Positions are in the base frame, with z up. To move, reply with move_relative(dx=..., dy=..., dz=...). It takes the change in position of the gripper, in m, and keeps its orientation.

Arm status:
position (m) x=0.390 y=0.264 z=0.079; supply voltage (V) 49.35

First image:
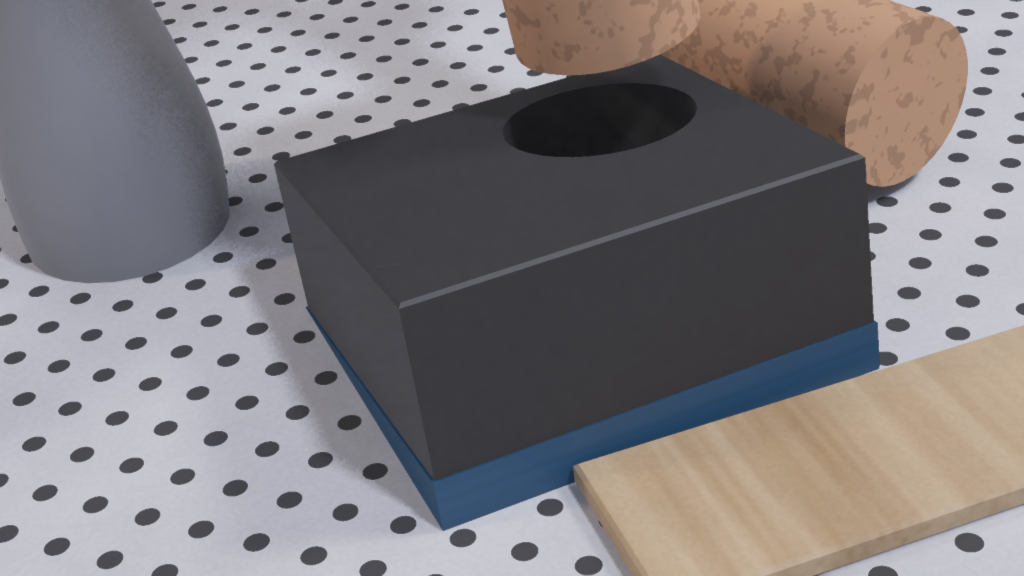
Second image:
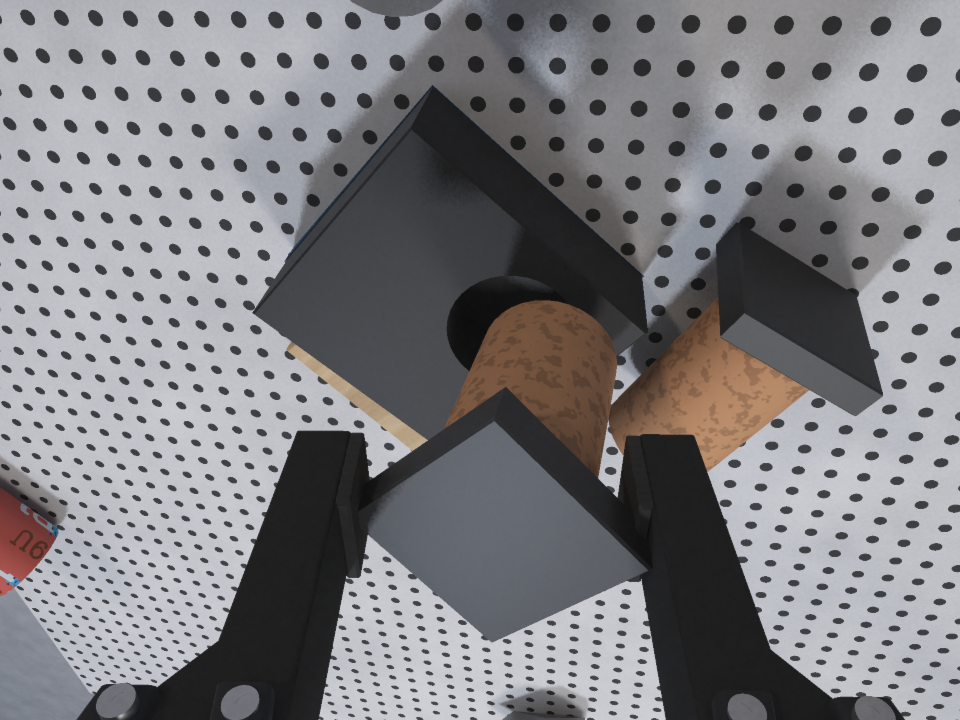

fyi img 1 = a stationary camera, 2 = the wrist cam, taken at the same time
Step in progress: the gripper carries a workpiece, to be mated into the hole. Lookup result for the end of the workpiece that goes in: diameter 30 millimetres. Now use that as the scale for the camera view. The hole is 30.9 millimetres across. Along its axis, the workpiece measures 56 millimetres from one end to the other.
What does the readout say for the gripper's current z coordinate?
0.079 m
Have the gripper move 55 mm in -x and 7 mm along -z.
move_relative(dx=-0.055, dy=0.000, dz=-0.007)
